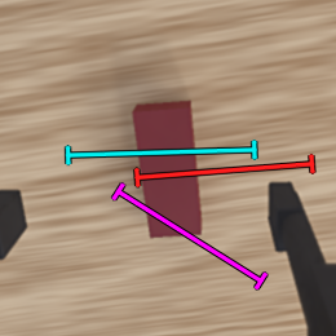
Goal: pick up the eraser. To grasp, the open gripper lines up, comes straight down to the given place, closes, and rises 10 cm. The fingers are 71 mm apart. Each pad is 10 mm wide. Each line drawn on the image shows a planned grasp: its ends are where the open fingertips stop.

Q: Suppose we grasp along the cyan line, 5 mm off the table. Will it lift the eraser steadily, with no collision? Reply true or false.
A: true
